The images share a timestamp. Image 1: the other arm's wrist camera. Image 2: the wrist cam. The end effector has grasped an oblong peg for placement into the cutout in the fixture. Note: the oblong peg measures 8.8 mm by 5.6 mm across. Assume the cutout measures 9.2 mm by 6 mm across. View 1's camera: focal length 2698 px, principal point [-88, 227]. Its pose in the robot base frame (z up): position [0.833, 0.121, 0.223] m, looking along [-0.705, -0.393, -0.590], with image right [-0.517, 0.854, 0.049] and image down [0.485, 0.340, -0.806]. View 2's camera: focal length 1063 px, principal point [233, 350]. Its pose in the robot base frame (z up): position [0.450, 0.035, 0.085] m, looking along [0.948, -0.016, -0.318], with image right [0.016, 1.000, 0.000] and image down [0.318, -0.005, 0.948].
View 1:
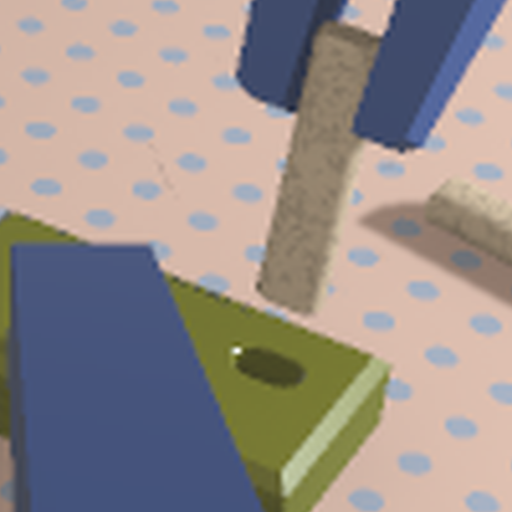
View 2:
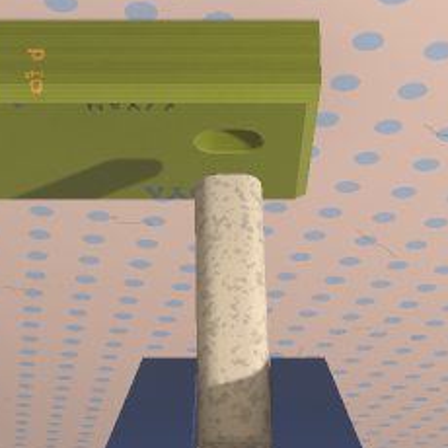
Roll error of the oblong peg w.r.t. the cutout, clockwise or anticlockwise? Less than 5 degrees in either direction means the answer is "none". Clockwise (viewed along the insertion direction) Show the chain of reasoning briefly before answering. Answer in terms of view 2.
Across its tip, its midline runs from [198, 184] to [257, 183]
Matched to the cutout, that would run from [198, 184] to [257, 183]
So it's rolled about 0°
Final answer: none

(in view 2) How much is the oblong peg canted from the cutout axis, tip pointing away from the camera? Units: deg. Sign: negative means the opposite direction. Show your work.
If it were straight, the oblong peg would be seen about 63° from end-on
It's seen about 56° from end-on
Its tail end leans 63 - 56 = 7° nearer to the camera, so its tip points further from the camera
Final answer: 7

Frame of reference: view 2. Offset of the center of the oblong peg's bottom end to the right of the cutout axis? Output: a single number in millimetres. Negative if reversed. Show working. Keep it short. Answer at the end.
Tip at [228, 183], cutout at [228, 141]
Gap along the axis ≈ 8.3 mm
Pushed straight in, it lands at [228, 128]
Its miss has a component of 0.5 px to the left
Scale that way ≈ 7.33 px/mm
Offset = 0.5 / 7.33 = 0.1 mm
Final answer: -0.1

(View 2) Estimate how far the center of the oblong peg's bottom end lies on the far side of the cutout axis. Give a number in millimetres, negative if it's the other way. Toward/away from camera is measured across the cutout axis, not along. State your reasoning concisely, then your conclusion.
View 2: tip at [228, 183], cutout at [228, 141]
View 1: tip at [289, 299], cutout at [268, 366]
Let g be the gap along the axis, d the offset away from view 2's camera, and s the offset to the right in view 2
s ≈ -0.1 mm
In view 2 it looks 5.5 mm out along the axis: 0.87 g + 0.49 d = 5.5
In view 1 it looks 8.7 mm out along the axis: 0.79 g - 0.58 d - 0.22 s = 8.7
Solving: g = 8.3 mm, d = -3.6 mm
Final answer: -3.6

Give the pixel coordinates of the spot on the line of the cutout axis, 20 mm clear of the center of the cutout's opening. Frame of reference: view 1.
[289, 238]

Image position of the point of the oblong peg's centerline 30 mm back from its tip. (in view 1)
[340, 88]

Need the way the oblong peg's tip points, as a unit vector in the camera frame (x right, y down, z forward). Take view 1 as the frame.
[-0.13, 0.85, 0.51]

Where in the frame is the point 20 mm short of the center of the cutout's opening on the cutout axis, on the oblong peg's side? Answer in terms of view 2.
[228, 276]

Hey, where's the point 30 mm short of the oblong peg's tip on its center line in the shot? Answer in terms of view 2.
[233, 392]

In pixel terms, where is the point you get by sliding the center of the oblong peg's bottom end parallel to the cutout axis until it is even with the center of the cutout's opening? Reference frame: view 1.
[280, 351]
